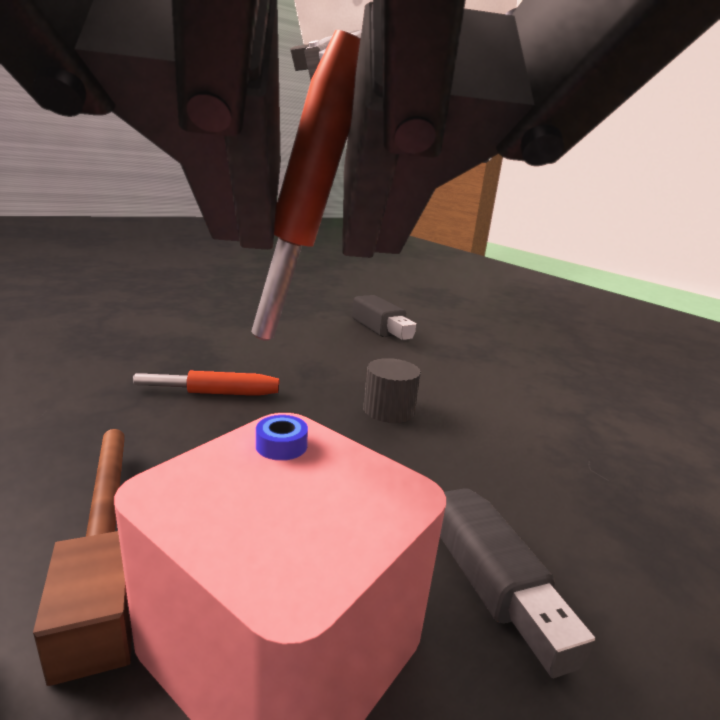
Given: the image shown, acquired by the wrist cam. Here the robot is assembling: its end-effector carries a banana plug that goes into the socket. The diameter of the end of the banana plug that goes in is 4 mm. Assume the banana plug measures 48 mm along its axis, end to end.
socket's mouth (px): [282, 427]
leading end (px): [261, 337]
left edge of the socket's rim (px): [268, 427]
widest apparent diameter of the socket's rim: 27 px
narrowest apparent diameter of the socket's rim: 14 px
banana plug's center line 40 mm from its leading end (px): [334, 95]
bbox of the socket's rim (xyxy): [268, 420, 295, 434]
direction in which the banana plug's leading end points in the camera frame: [-0.33, 0.88, 0.33]
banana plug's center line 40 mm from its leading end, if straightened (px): [263, 76]
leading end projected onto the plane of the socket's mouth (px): [261, 406]
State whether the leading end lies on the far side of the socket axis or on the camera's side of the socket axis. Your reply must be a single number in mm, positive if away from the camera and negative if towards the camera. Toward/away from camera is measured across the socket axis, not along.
7.5
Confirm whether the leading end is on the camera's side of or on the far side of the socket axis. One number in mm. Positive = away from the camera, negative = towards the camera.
7.5
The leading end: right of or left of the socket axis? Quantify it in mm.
left, 3.7 mm
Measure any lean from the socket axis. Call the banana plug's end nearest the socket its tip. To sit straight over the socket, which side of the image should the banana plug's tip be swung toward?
Right
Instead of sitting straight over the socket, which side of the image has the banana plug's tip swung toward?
Left
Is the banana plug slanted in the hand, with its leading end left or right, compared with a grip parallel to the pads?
left
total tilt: 14.9 degrees
